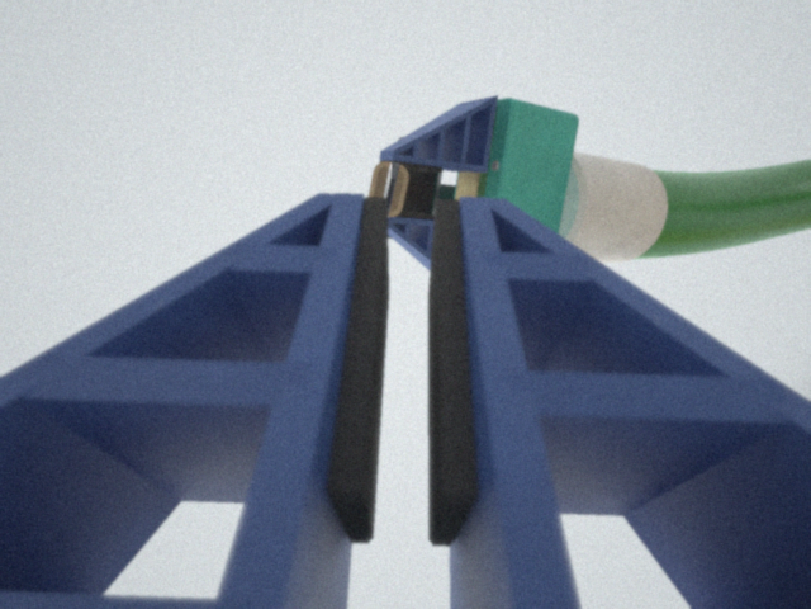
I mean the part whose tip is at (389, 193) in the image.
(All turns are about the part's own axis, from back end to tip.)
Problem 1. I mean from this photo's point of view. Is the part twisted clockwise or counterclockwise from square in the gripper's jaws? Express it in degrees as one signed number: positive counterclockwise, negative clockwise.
-7
